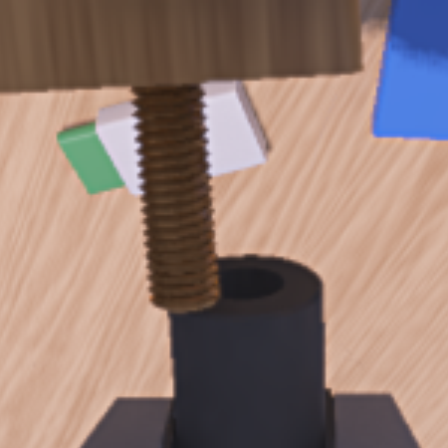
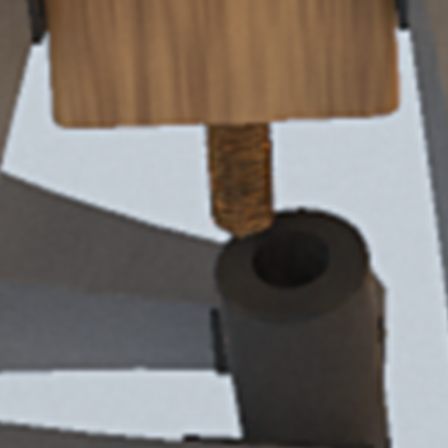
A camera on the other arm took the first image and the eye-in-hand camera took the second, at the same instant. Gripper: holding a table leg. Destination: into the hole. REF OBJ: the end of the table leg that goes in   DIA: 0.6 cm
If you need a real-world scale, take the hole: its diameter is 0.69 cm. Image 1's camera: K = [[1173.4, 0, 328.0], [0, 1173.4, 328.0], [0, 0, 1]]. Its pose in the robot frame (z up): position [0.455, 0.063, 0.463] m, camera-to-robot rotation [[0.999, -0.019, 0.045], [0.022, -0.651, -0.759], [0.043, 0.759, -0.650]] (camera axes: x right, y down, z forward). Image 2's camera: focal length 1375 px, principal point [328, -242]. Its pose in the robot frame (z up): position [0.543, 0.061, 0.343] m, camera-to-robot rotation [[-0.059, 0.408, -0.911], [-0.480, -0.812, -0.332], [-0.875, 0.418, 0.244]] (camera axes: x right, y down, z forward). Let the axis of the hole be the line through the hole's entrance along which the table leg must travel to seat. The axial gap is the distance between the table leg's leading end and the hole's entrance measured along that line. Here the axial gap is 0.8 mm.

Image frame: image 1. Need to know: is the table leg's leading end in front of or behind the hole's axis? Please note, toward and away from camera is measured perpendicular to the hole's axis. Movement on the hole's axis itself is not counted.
in front

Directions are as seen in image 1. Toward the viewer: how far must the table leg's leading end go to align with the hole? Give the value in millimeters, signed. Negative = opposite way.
-4.4

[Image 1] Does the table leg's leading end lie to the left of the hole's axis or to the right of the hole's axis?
left

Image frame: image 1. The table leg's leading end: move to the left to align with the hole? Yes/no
no

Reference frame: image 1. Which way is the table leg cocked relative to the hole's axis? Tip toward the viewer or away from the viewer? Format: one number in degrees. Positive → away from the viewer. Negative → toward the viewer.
-4

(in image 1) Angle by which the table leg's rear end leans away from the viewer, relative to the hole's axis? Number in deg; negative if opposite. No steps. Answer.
4

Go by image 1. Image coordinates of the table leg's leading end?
[185, 299]

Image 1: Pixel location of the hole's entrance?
[245, 283]

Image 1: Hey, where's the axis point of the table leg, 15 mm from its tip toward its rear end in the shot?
[170, 120]

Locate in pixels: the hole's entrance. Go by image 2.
[291, 259]

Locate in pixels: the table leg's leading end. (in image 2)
[243, 214]

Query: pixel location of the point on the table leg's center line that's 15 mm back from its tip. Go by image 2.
[234, 75]

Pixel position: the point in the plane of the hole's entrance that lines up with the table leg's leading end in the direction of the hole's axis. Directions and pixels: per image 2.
[244, 221]

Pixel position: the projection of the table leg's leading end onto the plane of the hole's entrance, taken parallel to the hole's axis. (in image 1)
[185, 308]

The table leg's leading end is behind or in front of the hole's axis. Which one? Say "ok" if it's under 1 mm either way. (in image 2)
behind

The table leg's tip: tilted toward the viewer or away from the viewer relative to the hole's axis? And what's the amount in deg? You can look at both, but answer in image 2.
0°

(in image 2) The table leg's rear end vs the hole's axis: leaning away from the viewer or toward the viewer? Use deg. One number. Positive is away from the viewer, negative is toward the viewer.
0

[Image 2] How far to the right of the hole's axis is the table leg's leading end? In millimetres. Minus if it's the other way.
-3.6
